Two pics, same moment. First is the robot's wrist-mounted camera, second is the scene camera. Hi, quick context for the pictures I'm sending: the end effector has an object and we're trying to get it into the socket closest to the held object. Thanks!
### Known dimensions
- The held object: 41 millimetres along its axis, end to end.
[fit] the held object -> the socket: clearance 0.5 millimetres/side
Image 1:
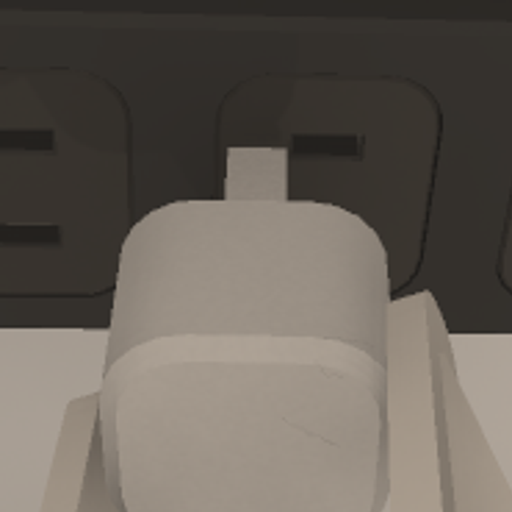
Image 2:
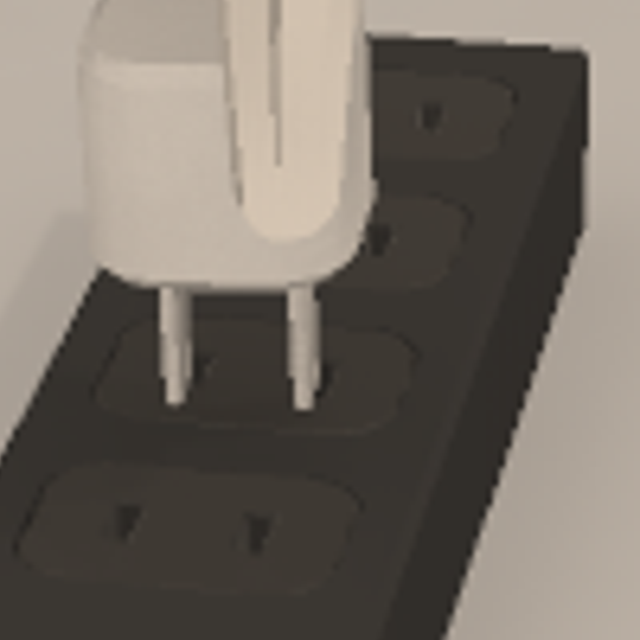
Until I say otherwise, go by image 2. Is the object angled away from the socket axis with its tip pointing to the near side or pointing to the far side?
far side
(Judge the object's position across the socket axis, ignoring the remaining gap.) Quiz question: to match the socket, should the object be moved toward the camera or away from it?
Away from it
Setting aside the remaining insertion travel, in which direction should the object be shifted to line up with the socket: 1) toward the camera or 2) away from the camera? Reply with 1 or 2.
2
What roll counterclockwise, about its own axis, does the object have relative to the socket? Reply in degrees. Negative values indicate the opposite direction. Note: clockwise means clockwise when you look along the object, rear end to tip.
+2
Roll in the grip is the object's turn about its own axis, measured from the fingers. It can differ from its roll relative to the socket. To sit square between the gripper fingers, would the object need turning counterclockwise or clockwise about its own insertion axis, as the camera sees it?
Counterclockwise
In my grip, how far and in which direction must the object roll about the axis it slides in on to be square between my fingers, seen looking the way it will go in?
24° counterclockwise
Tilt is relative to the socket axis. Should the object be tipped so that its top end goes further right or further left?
right
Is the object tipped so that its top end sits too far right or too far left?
left
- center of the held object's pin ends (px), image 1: (257, 201)
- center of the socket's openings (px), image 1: (322, 195)
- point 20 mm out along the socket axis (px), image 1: (334, 311)
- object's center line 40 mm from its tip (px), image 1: (248, 450)
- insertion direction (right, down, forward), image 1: [-0.03, -0.70, 0.71]
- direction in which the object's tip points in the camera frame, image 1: [0.02, -0.67, 0.74]
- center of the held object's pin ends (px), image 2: (243, 393)
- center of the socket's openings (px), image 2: (256, 372)
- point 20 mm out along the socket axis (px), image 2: (255, 188)
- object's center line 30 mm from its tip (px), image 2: (226, 119)
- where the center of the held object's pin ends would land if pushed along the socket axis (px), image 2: (243, 404)
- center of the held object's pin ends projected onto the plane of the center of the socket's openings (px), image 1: (256, 195)
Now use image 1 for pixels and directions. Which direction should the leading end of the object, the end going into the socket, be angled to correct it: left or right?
left
